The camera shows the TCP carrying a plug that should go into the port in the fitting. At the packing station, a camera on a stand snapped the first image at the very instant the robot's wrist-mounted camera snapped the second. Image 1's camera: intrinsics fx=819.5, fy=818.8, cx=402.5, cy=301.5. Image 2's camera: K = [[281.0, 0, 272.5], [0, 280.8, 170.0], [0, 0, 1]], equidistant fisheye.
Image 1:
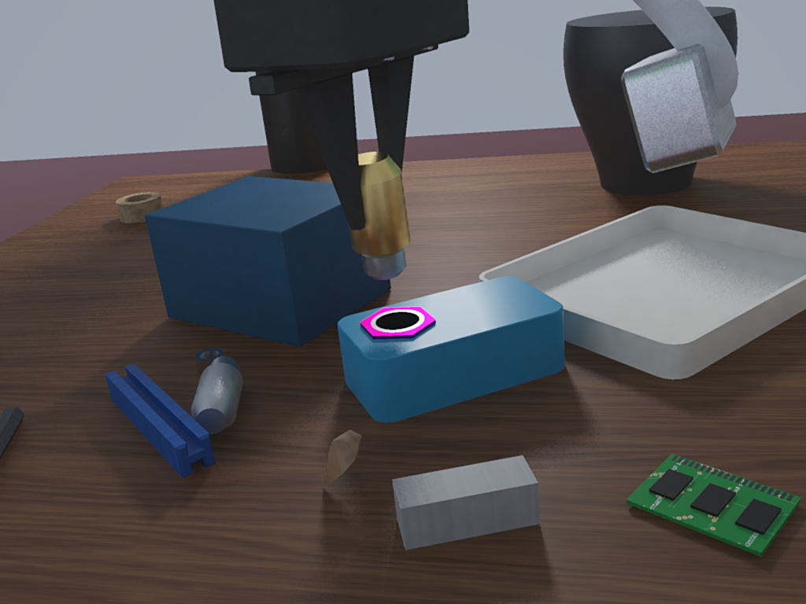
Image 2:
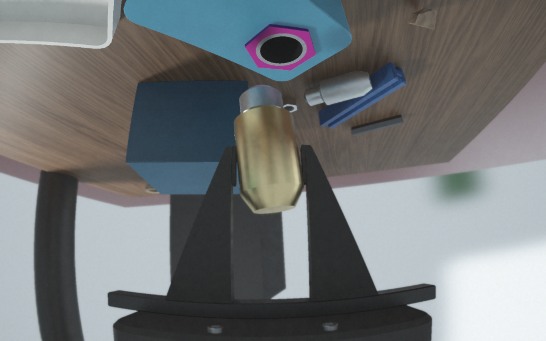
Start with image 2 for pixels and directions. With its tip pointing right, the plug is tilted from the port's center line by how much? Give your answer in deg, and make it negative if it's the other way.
-4
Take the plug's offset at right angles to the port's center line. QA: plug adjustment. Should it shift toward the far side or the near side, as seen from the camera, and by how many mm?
Near side, 8.1 mm
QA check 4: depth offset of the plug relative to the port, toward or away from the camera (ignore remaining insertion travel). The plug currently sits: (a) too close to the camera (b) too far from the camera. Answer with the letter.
b
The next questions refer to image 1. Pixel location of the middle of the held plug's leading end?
(386, 273)
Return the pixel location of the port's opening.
(397, 320)
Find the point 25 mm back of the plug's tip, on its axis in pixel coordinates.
(377, 218)
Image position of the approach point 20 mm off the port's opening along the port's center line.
(392, 276)
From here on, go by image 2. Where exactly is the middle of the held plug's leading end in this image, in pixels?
(259, 92)
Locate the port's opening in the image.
(281, 50)
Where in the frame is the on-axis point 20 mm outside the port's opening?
(284, 87)
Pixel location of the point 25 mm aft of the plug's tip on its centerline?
(266, 145)
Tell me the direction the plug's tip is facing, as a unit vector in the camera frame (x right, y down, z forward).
[-0.12, -0.95, 0.28]
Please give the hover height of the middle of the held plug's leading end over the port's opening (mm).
16.6 mm
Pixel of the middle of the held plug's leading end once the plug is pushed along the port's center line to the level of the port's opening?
(258, 63)
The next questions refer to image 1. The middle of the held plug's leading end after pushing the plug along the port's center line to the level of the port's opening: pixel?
(390, 309)
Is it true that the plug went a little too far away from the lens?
Yes
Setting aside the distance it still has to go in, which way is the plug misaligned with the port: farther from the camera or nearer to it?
Farther
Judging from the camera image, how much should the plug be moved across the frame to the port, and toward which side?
2.5 mm toward the right
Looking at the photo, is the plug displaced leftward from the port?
Yes
